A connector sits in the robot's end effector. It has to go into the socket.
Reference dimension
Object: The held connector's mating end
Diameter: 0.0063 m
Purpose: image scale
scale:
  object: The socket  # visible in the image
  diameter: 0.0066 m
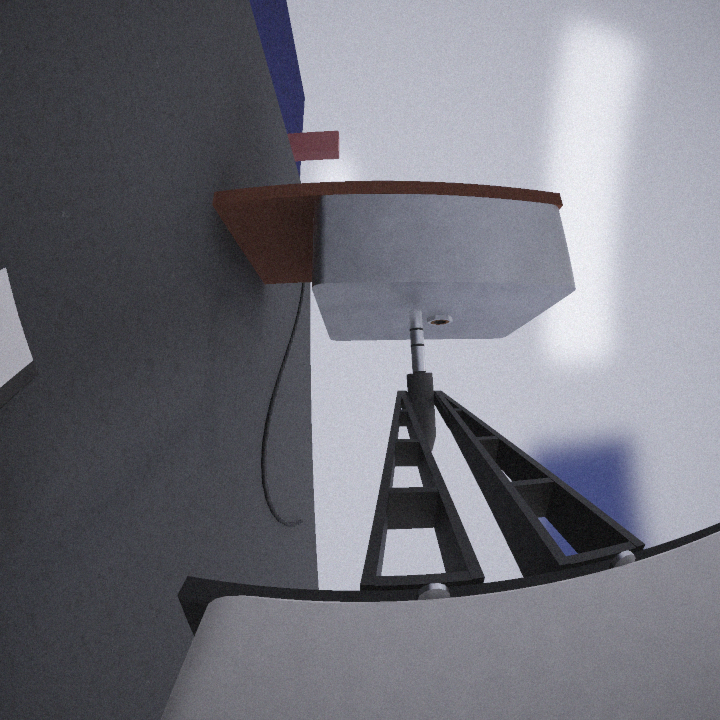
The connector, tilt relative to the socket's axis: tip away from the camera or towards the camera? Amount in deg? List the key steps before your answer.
If it were straight, the connector would be seen about 73° from end-on
It's seen about 75° from end-on
Its back end leans 75 - 73 = 2° away from the camera, so its tip points towards the camera
So: 2° towards

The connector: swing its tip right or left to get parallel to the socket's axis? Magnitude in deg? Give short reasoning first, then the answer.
Tip at (414, 310)
50 mm back along its center line: (422, 417)
If it were straight, that would be at (419, 417)
The difference has a component of 2.5 px right
At about 2.2 px/mm, that's 2.5 / 2.2 = 1.1 mm
Its back end leans asin(1.1 / 50) = 1° that way, so its tip points left
So: 1° right

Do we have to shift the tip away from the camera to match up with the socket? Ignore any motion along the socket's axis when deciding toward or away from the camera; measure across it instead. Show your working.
Tip at (414, 310), socket at (439, 322)
Gap along the axis ≈ 0.2 mm
Pushed straight in, it lands at (414, 310)
Its miss has a component of 13.5 px towards the camera
Scale that way ≈ 0.55 px/mm
Offset = 13.5 / 0.55 = 24.5 mm
So: Yes

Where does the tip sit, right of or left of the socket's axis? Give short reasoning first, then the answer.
Tip at (414, 310), socket at (439, 322)
Gap along the axis ≈ 0.2 mm
Pushed straight in, it lands at (414, 310)
Its miss has a component of 24.3 px left
Scale that way ≈ 1.98 px/mm
Offset = 24.3 / 1.98 = 12.3 mm
So: Left
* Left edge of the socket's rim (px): (433, 322)
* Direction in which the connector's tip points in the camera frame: [-0.05, -0.99, 0.14]
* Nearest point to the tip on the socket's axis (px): (439, 322)
